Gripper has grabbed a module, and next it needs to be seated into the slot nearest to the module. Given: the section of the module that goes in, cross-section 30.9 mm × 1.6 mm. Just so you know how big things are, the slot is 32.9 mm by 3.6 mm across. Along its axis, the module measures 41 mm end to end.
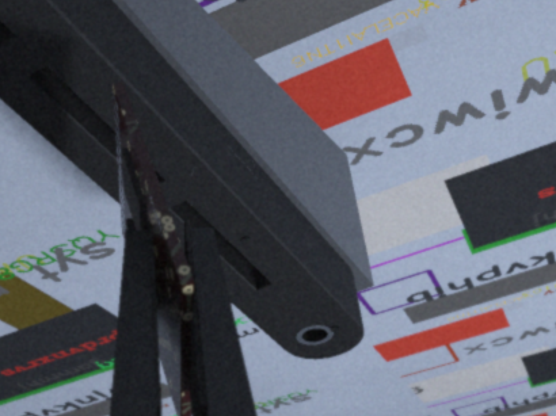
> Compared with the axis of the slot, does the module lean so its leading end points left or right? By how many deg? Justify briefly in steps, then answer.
Leading end at (122, 162)
30 mm back along its center line: (167, 301)
If it were straight, that would be at (126, 321)
The difference has a component of 40.7 px right
At about 7.18 px/mm, that's 40.7 / 7.18 = 5.7 mm
Its tail end leans asin(5.7 / 30) = 11° that way, so its leading end points left
Answer: 11 degrees left
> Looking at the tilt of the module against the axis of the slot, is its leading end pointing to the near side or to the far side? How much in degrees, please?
7 degrees to the far side
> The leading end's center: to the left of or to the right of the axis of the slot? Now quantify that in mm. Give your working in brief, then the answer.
Leading end at (122, 162), slot at (101, 132)
Gap along the axis ≈ 9.4 mm
Pushed straight in, it lands at (121, 119)
Its miss has a component of 20.3 px right
Scale that way ≈ 6.05 px/mm
Offset = 20.3 / 6.05 = 3.4 mm
Answer: 3.4 mm right
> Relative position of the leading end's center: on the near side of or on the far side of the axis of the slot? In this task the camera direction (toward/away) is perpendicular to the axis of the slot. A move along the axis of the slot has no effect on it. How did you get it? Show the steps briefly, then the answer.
Leading end at (122, 162), slot at (101, 132)
Gap along the axis ≈ 9.4 mm
Pushed straight in, it lands at (121, 119)
Its miss has a component of 12.1 px to the near side
Scale that way ≈ 4.32 px/mm
Offset = 12.1 / 4.32 = 2.8 mm
Answer: near side
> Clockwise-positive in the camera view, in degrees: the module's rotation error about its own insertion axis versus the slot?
34°
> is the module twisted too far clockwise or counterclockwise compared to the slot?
clockwise
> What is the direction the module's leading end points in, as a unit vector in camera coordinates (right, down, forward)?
[-0.21, -0.73, 0.65]
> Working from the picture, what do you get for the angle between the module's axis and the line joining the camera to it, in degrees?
42
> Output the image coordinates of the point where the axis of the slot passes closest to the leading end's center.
(101, 174)
